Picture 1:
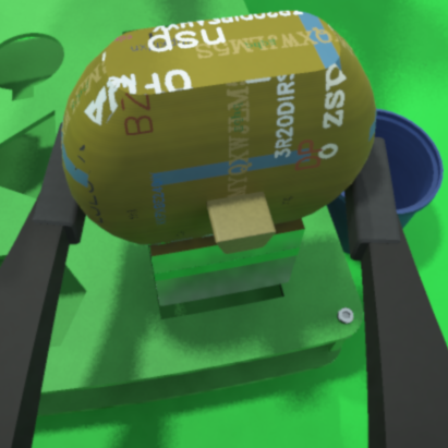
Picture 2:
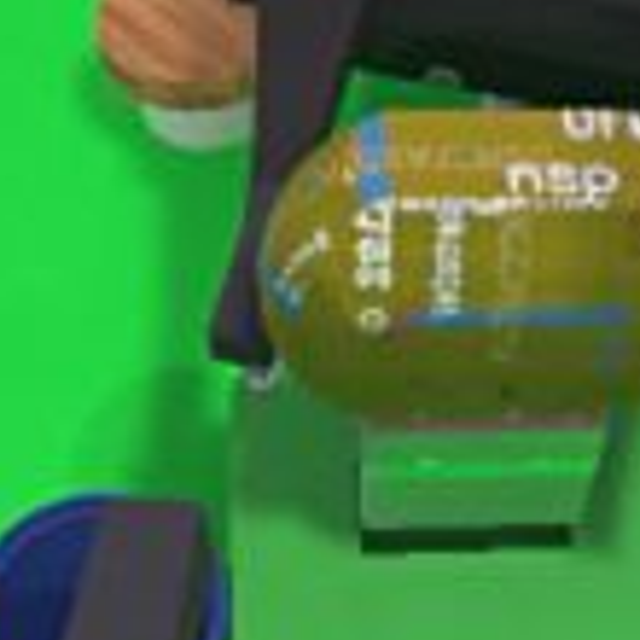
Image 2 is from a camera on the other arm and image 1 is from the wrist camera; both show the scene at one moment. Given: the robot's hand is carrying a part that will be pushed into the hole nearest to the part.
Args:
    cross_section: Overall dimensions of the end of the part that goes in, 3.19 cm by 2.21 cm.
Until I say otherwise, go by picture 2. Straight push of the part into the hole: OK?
Yes. It's lined up and straight, so slide it straight in.
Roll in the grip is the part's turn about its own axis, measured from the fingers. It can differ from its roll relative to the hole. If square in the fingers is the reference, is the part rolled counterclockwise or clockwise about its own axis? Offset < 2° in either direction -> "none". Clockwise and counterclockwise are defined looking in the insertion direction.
counterclockwise
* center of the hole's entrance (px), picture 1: (214, 269)
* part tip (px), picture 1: (215, 257)
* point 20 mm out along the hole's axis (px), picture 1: (217, 232)
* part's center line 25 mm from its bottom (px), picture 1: (218, 204)
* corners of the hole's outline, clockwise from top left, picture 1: (147, 243), (263, 223), (284, 296), (161, 319)
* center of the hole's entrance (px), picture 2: (461, 487)
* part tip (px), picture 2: (465, 464)
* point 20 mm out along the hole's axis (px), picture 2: (471, 418)
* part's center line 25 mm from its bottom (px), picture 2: (479, 372)
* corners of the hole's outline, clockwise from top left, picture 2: (354, 428), (557, 422), (572, 548), (360, 555)
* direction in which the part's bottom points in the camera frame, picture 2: [-0.05, 0.42, 0.91]
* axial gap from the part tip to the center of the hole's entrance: 7.1 mm
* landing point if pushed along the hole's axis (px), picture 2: (461, 487)
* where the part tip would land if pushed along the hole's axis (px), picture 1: (214, 269)
